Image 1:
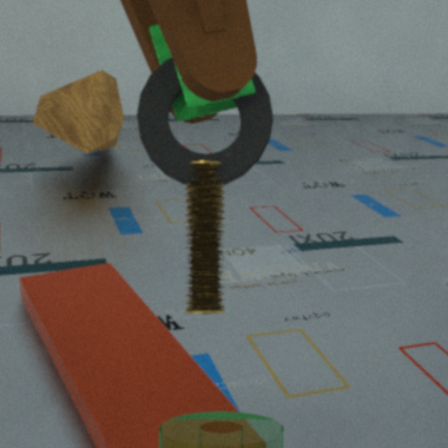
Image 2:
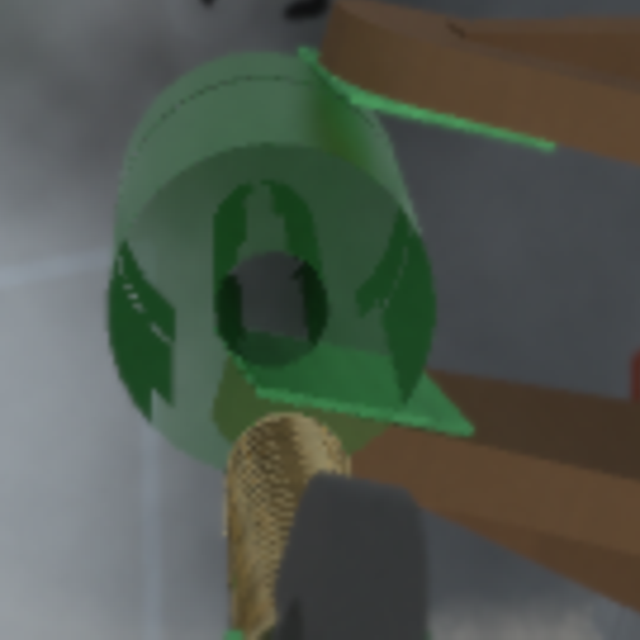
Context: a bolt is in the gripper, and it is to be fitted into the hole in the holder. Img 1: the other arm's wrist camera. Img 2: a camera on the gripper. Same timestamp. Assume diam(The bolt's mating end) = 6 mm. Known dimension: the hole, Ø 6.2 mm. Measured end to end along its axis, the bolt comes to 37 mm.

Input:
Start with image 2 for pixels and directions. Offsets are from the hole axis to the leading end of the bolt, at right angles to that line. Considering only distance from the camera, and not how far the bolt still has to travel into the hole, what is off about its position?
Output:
It is too far from the camera

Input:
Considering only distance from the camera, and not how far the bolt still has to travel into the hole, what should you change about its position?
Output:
Move it closer to the camera
